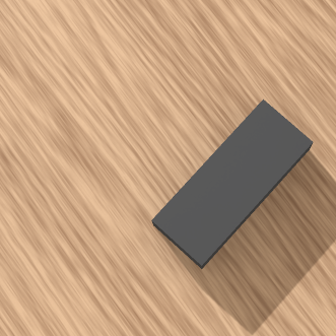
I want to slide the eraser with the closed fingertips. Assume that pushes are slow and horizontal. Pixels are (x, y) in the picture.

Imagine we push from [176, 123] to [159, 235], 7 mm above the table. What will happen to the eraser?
It slides, and turns counterclockwise by about 15° (seen from above).
